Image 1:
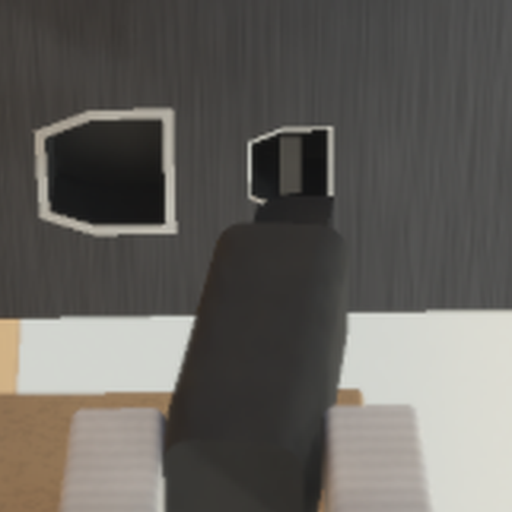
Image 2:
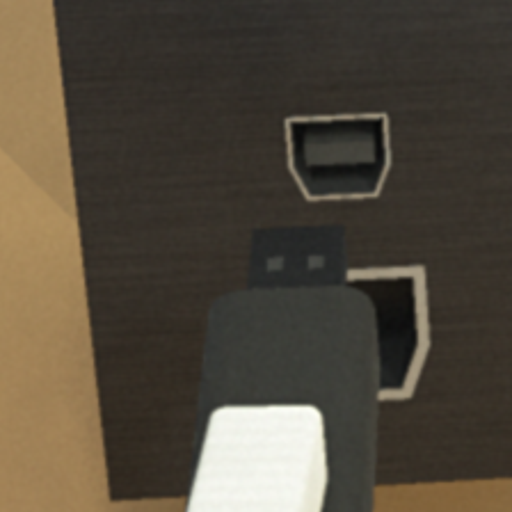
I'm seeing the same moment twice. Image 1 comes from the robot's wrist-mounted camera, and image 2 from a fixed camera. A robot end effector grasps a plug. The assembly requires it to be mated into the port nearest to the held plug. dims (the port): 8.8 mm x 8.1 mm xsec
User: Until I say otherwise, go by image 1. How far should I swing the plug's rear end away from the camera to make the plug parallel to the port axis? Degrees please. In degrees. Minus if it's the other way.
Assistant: 1.0
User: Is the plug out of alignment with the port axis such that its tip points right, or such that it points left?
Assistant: Right
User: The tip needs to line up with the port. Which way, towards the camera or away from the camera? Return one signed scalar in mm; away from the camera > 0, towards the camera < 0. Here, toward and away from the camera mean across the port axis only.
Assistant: 2.5
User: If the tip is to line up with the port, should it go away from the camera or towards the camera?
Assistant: Away
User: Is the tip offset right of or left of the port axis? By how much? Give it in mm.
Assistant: Right, 0.2 mm
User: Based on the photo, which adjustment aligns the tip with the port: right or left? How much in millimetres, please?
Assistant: Left, 0.2 mm
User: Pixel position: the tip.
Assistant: [295, 231]
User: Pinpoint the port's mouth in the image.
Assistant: [290, 169]
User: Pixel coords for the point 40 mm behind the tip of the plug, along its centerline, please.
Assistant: [246, 450]
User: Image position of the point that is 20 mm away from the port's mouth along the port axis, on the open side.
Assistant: [295, 257]
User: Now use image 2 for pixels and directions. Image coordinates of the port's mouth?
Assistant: [339, 157]
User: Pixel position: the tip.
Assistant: [301, 258]
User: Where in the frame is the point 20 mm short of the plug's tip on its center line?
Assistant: [290, 398]
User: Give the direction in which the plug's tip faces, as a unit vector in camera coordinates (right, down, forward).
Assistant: [-0.09, -0.53, 0.84]
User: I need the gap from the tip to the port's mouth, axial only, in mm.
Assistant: 19.5 mm
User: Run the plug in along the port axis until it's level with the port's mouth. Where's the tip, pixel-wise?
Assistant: [311, 158]
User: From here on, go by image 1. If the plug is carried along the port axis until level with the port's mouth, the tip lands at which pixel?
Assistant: [290, 146]
